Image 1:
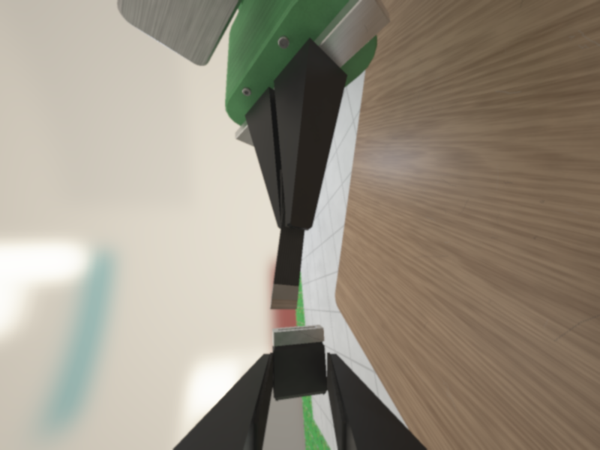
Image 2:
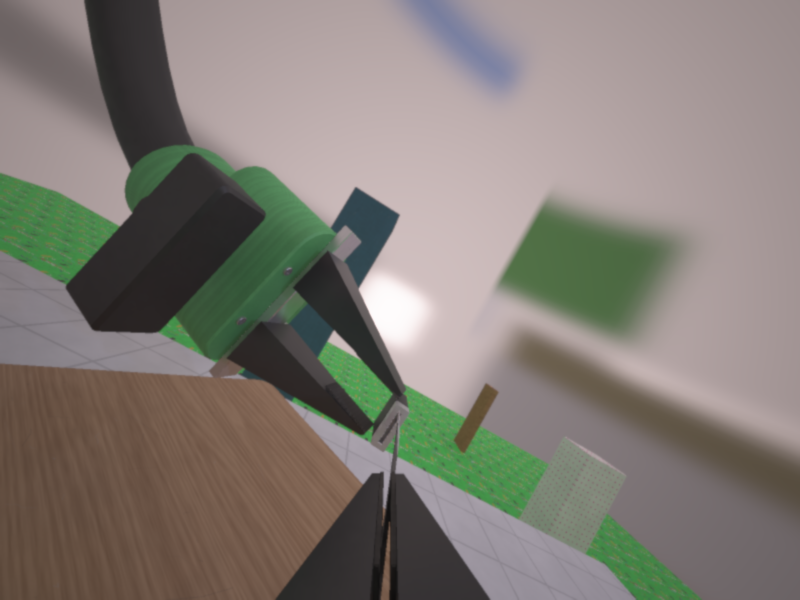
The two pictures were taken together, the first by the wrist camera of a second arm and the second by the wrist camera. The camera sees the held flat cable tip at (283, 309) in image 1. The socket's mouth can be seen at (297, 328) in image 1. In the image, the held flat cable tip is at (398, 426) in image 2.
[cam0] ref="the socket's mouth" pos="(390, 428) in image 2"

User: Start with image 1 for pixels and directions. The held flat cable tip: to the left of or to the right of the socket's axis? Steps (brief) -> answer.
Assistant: Tip at (283, 309), socket at (297, 328)
Gap along the axis ≈ 7.8 mm
Pushed straight in, it lands at (284, 329)
Its miss has a component of 13.3 px to the left
Scale that way ≈ 2.38 px/mm
Offset = 13.3 / 2.38 = 5.6 mm
Answer: left

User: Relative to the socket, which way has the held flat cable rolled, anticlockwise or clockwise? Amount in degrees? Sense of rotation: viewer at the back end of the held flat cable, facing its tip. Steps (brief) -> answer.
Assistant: Across its tip, its midline runs from (270, 309) to (296, 309)
Matched to the socket, that would run from (267, 307) to (299, 310)
So it's rolled about 32° anticlockwise
Answer: 32 degrees anticlockwise

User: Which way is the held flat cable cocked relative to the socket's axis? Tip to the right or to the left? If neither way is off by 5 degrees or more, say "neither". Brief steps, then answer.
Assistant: Tip at (283, 309)
30 mm back along its center line: (291, 240)
If it were straight, that would be at (282, 240)
The difference has a component of 9.7 px to the right
At about 2.15 px/mm, that's 9.7 / 2.15 = 4.5 mm
Its back end leans asin(4.5 / 30) = 9° that way, so its tip points to the left
Answer: left

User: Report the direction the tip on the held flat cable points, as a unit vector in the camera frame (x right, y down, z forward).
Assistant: [-0.11, 0.96, -0.26]

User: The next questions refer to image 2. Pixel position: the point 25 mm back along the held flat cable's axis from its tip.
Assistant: (393, 468)

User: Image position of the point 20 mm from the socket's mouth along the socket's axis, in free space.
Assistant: (389, 451)

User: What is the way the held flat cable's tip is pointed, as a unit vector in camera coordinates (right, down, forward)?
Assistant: [0.07, -0.11, 0.99]

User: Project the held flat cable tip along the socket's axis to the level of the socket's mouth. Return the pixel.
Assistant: (398, 418)

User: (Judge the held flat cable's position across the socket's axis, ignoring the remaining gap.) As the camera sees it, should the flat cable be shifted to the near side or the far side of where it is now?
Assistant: the far side
